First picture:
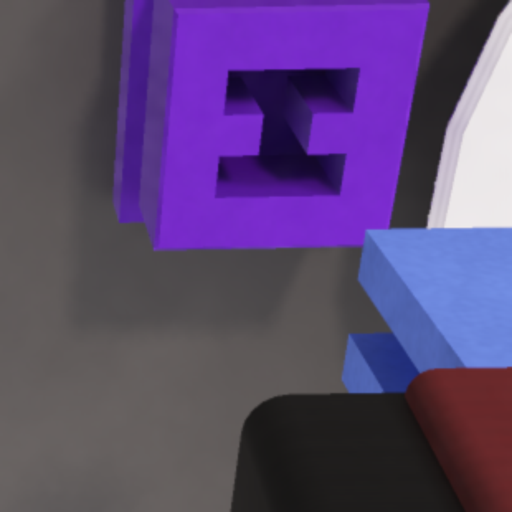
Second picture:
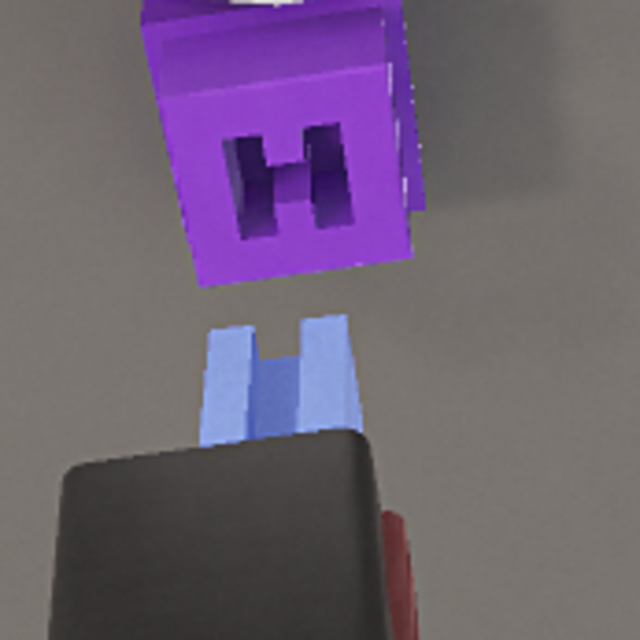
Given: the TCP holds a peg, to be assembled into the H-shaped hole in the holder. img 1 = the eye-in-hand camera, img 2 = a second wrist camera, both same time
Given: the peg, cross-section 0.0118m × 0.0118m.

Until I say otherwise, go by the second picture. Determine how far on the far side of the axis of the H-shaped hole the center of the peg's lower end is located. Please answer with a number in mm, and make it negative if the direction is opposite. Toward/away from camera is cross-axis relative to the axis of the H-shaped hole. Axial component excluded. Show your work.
The second picture: tip at (288, 372), H-shaped hole at (289, 182)
The first picture: tip at (430, 301), H-shaped hole at (285, 134)
Let g be the gap along the axis, d the offset away from the second picture's camera, and s the offset to the right in the second picture
s ≈ -0.4 mm
In the second picture it looks 16.4 mm out along the axis: 0.52 g + 0.85 d = 16.4
In the first picture it looks 16.2 mm out along the axis: 0.39 g - 0.64 d + 0.66 s = 16.2
Solving: g = 36.9 mm, d = -3.3 mm
Answer: -3.3
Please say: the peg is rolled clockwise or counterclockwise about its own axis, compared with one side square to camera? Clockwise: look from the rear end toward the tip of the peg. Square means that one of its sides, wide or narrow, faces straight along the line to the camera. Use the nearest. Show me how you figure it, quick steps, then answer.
Across its tip, its midline runs from (230, 378) to (346, 365)
Square to the camera, that would run from (229, 369) to (346, 374)
So it's rolled about 11° counterclockwise
Answer: Counterclockwise
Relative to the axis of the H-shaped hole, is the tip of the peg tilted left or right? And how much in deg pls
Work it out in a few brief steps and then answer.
Tip at (288, 372)
10 mm back along its center line: (284, 443)
If it were straight, that would be at (289, 442)
The difference has a component of 4.2 px left
At about 11.8 px/mm, that's 4.2 / 11.8 = 0.4 mm
Its rear end leans asin(0.4 / 10) = 2° that way, so its tip points right
Answer: Right, 2°
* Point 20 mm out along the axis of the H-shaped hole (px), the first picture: (334, 214)
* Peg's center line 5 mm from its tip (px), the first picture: (450, 328)
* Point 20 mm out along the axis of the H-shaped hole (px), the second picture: (290, 293)
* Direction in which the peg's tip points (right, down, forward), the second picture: [0.05, -0.68, 0.73]
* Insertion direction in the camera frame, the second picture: [0.02, -0.68, 0.73]
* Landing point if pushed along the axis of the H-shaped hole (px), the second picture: (285, 155)
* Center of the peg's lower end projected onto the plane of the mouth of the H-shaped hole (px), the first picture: (319, 134)
